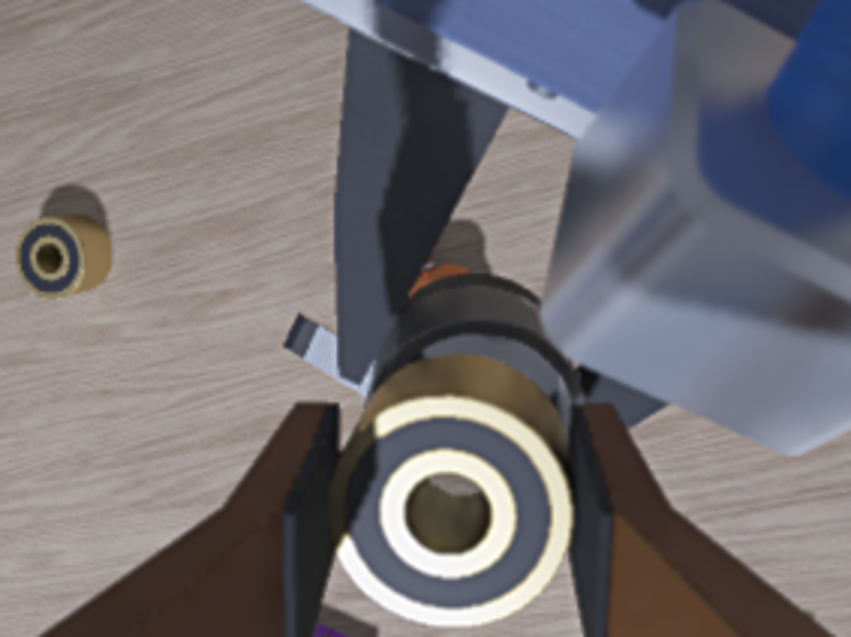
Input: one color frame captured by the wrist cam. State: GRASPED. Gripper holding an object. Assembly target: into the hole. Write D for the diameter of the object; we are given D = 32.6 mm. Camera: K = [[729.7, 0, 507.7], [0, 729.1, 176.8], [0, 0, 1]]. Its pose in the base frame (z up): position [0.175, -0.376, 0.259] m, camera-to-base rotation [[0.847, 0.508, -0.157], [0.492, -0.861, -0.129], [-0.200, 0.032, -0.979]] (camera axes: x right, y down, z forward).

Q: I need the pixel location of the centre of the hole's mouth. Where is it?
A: (476, 425)
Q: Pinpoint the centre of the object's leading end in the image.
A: (461, 456)
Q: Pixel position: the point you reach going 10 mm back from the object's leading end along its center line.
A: (452, 493)
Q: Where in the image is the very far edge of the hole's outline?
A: (480, 512)
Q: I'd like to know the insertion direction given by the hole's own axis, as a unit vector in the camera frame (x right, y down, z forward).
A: [-0.08, -0.19, 0.98]
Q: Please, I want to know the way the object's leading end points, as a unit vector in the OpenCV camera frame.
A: [0.05, -0.13, 0.99]
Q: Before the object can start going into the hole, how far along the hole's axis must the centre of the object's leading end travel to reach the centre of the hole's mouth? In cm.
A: 1.22 cm
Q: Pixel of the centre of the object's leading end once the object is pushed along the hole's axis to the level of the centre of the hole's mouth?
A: (460, 415)
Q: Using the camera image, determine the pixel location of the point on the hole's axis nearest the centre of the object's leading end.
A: (479, 467)
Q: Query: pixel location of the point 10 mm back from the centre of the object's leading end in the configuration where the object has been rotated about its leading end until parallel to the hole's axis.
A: (462, 497)
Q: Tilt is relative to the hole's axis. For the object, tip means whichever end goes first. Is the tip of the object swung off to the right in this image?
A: Yes.
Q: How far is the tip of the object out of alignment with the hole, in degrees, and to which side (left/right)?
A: 7 degrees, right
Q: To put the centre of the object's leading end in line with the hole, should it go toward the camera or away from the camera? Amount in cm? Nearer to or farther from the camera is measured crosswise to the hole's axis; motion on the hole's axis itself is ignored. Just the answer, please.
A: 0.21 cm away
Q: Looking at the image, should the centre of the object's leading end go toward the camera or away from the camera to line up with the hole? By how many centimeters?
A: 0.21 cm away
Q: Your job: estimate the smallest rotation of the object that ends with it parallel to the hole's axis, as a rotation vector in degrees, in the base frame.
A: [0, 9, 0]
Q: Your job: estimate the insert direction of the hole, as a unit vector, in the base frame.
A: [-0.32, 0.00, -0.95]
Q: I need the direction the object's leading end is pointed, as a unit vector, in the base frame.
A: [-0.17, 0.01, -0.98]
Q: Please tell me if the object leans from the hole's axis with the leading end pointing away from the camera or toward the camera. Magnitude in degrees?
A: 4° away
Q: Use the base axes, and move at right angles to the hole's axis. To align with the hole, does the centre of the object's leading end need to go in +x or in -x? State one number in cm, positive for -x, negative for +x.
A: -0.32
